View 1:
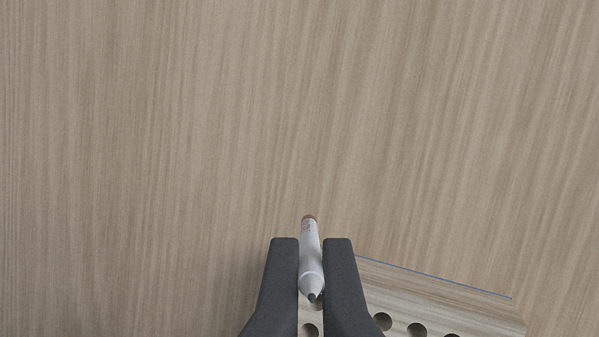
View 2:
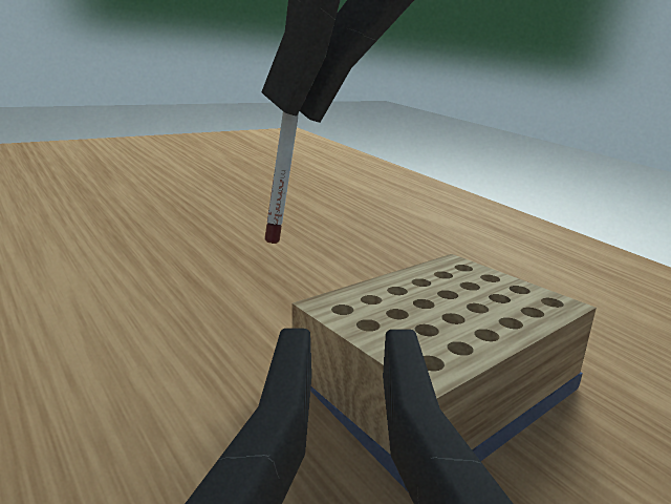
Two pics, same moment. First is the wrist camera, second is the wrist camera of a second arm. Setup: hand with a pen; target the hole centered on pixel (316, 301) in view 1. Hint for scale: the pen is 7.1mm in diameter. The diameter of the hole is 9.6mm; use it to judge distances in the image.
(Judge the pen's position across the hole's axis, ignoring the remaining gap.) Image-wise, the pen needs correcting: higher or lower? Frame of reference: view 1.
Lower
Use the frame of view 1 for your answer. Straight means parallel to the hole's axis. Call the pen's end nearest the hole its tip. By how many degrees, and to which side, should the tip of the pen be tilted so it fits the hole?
13° to the right
